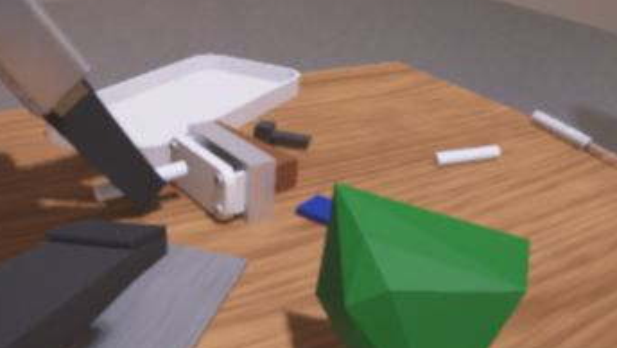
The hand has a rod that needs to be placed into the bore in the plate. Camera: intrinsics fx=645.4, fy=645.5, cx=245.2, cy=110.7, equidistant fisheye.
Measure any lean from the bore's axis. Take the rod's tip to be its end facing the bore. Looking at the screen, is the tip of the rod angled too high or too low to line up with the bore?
Too high
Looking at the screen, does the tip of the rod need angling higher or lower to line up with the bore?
Lower
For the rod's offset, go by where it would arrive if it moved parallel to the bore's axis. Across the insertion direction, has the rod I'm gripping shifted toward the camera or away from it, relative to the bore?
It has shifted toward the camera.
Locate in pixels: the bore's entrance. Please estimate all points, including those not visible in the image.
[185, 168]
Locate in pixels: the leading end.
[184, 169]
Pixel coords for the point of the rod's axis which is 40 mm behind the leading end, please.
[108, 190]
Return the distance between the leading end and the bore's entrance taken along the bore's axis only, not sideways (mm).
3 mm
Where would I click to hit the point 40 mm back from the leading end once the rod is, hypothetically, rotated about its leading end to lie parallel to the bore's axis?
[109, 186]
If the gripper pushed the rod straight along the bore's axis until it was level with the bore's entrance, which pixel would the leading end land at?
[188, 168]
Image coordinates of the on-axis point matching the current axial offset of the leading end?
[180, 169]
